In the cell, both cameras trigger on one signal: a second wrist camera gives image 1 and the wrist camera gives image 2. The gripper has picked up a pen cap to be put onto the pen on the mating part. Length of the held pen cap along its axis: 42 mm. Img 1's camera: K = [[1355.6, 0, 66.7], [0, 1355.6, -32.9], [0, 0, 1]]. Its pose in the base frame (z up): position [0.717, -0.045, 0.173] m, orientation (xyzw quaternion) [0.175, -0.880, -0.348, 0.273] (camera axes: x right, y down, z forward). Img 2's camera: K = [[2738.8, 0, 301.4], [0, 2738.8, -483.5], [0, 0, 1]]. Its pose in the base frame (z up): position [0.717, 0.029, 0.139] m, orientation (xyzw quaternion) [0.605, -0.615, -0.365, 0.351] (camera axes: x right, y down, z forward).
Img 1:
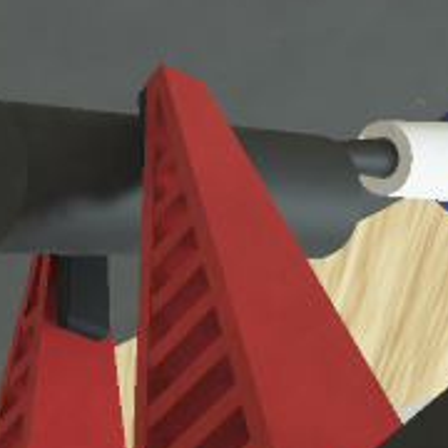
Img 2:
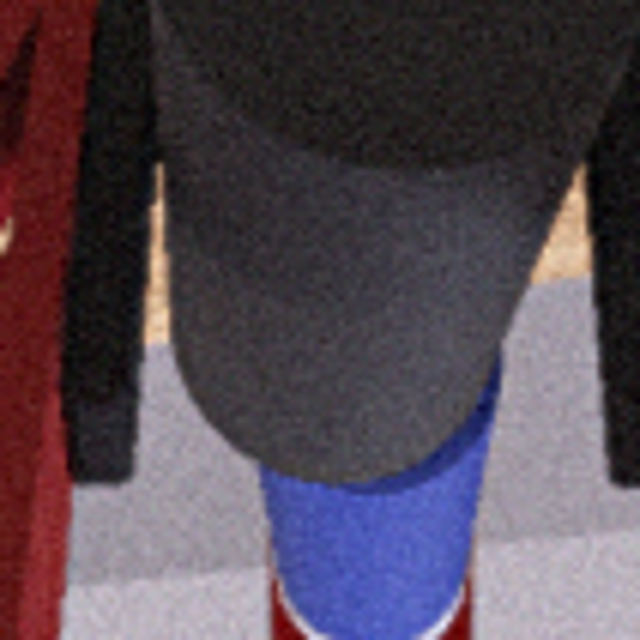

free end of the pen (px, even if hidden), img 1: (323, 155)
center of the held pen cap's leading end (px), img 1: (313, 196)
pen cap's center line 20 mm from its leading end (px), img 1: (174, 187)
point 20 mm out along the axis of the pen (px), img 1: (181, 147)
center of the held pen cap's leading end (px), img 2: (333, 312)
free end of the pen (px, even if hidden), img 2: (370, 220)
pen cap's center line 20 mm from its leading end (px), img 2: (359, 168)
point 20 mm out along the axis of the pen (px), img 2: (369, 61)
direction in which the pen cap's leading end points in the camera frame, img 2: [-0.03, 0.48, 0.88]
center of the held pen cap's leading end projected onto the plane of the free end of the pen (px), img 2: (334, 332)
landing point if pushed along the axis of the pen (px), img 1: (335, 197)

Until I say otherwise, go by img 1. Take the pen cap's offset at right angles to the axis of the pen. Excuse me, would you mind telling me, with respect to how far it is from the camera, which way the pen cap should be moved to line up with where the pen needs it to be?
Farther from the camera

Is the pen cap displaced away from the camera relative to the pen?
No

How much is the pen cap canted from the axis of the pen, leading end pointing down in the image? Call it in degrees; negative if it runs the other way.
2

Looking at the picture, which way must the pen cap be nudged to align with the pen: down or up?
Up

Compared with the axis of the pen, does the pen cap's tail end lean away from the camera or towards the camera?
towards

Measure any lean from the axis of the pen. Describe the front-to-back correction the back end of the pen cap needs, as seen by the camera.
Leaning away from the camera

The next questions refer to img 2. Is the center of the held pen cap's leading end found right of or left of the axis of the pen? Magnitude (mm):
1.4 mm left

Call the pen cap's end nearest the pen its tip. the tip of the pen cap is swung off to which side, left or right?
left

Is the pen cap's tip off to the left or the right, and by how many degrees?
The left, 3°
